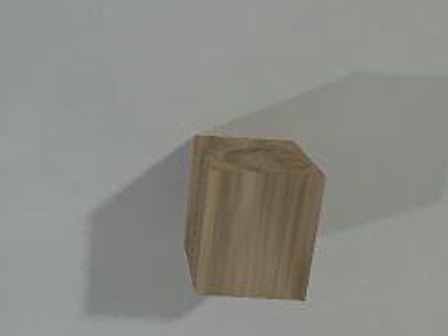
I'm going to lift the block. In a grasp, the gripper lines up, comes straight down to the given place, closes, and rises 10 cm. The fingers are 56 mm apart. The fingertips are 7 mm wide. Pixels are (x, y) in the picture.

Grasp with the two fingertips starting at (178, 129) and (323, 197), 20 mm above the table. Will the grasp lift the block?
Yes.
